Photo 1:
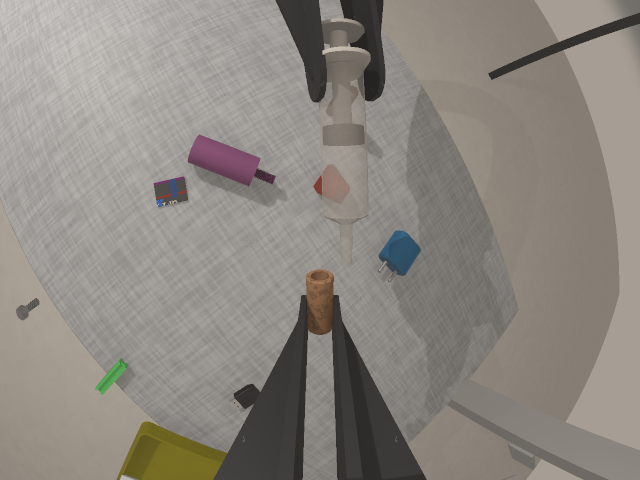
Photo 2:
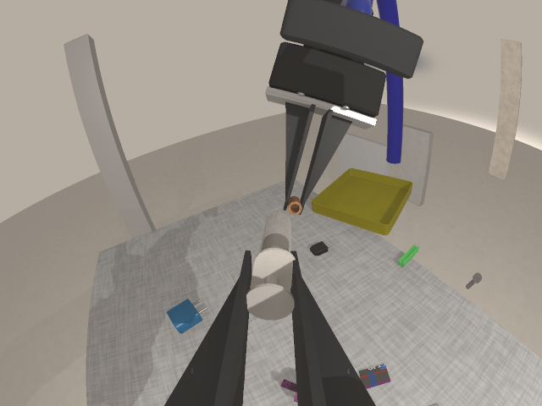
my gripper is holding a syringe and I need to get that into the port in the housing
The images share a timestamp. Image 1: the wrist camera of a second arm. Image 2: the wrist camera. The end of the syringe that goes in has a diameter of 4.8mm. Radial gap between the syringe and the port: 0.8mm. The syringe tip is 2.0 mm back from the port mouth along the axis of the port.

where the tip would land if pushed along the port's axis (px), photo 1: x=346, y=268
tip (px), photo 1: x=346, y=263
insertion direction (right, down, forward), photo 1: [0.00, 0.92, 0.40]
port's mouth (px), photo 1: x=319, y=275
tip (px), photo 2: x=279, y=212
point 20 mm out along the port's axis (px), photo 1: x=319, y=223
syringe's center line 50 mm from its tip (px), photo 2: x=275, y=251
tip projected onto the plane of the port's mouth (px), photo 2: x=279, y=211
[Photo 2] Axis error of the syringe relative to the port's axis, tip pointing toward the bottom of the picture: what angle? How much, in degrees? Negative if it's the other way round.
-11.1
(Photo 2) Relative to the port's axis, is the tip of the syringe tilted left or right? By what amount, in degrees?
right, 0.9°
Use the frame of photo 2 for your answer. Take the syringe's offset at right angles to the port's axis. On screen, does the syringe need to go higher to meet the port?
Yes
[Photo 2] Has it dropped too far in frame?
Yes
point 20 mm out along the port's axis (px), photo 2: x=296, y=215
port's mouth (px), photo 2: x=294, y=208
